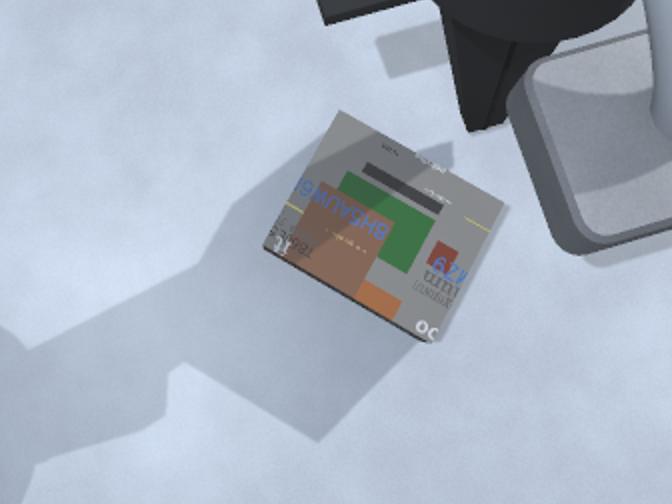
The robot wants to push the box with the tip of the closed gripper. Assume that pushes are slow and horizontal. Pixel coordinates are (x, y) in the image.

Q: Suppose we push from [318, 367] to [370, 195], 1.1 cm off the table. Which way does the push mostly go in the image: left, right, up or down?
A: up

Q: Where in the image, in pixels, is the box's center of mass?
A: [380, 226]

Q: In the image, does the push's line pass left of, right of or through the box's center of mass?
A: Left of it

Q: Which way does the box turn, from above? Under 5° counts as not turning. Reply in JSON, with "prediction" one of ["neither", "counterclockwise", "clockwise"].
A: {"prediction": "clockwise"}
